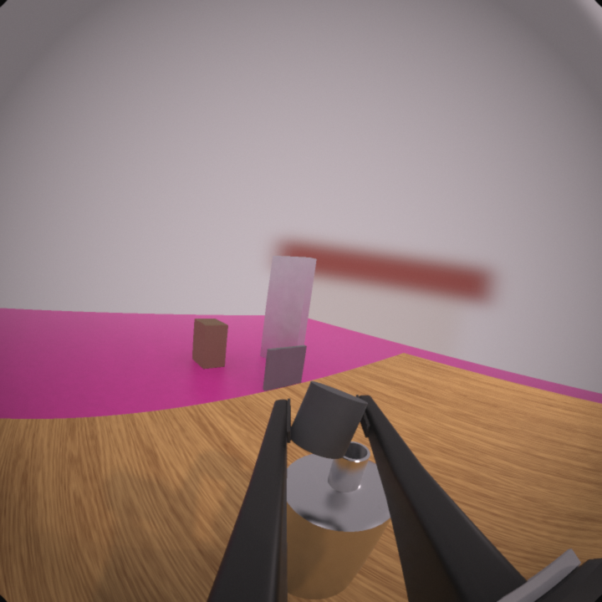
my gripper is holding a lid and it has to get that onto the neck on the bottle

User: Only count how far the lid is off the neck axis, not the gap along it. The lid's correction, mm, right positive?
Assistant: 14.7 mm

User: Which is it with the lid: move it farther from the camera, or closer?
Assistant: Move it farther from the camera, 20.1 mm.

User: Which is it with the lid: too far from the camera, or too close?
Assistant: Too close to the camera, 20.1 mm.

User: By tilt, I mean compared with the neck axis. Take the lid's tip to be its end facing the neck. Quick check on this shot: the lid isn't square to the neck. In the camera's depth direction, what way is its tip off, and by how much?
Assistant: Toward the camera, 18.9°

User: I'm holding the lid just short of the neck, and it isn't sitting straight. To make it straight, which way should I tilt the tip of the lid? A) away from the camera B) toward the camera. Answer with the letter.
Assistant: A

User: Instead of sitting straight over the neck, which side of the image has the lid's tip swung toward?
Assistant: Left

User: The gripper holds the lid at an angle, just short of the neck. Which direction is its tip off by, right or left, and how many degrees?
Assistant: Left, 10.3 degrees

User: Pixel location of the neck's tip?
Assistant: (353, 450)

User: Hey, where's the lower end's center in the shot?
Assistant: (315, 445)

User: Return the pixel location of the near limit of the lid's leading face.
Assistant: (312, 454)

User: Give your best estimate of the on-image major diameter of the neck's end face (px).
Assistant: 35

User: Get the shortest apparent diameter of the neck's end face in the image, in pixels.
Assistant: 19

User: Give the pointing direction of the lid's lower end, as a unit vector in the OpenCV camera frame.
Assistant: [-0.38, 0.90, -0.19]

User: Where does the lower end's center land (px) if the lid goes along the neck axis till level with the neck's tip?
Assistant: (310, 471)

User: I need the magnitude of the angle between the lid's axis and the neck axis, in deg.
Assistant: 21.4
